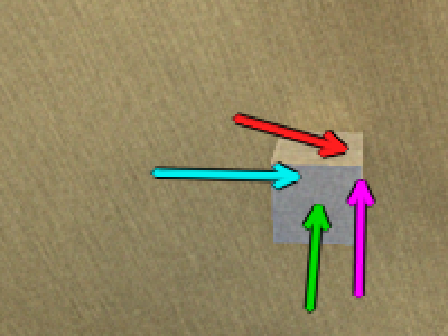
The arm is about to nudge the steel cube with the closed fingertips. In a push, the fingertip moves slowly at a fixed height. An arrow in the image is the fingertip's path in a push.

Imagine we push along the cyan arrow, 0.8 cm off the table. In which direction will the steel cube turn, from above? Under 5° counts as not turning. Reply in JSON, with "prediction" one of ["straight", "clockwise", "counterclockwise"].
{"prediction": "straight"}
